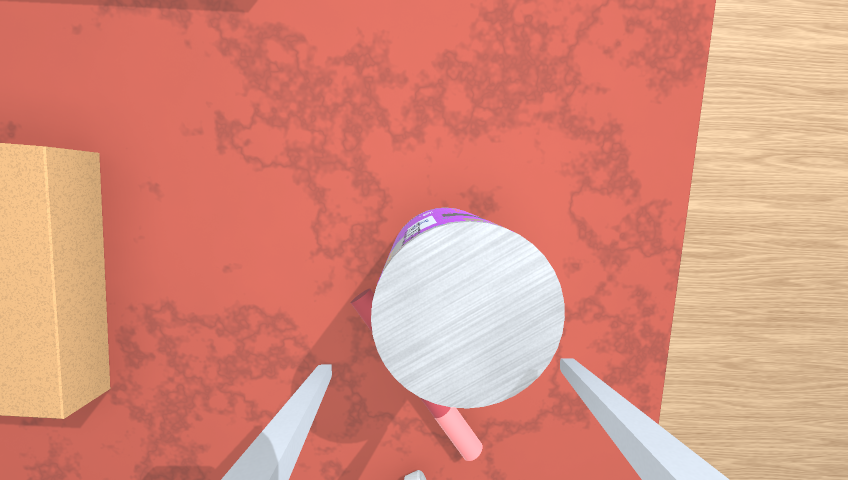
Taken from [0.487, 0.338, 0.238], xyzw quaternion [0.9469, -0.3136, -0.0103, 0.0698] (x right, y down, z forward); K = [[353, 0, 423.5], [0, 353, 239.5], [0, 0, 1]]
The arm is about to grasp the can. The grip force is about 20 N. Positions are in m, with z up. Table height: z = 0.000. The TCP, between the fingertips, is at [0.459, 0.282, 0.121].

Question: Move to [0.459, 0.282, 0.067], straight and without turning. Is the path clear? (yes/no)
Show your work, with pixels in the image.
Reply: Path of the gripper's tip: [446, 366] to [437, 313]
Height above the table: 0.121 m to 0.067 m
After 0.012 m, a finger hits the can at [547, 353].
Answer: no
